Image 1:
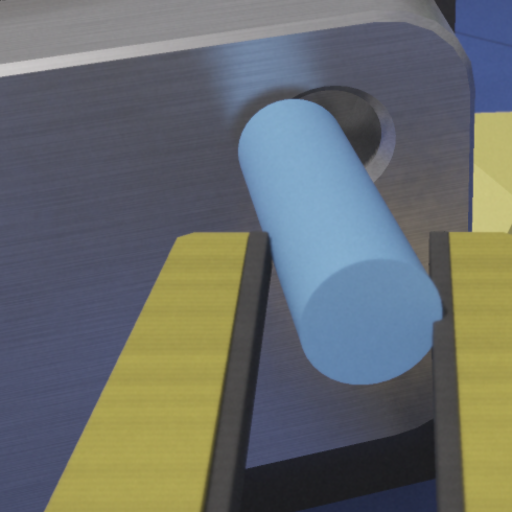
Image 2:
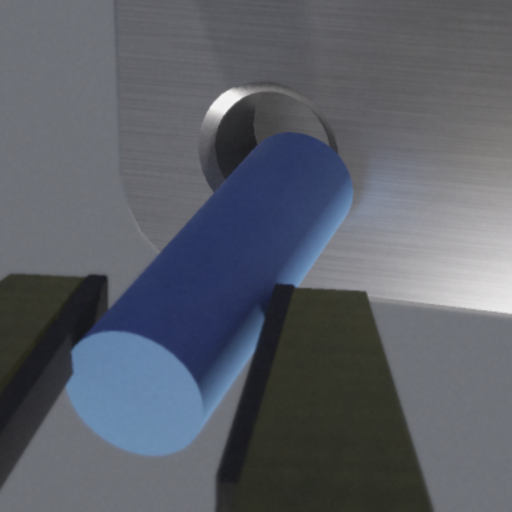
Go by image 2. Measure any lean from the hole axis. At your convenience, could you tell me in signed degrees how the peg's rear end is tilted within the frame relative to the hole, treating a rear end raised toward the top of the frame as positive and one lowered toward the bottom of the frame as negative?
-11°

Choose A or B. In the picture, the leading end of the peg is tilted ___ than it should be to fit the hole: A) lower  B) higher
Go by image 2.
B

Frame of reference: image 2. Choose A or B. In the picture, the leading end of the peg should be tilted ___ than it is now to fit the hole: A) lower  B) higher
A

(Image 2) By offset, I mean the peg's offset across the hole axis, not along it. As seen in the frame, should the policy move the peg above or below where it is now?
Above

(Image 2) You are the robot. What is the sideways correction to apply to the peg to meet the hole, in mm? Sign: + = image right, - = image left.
-5 mm
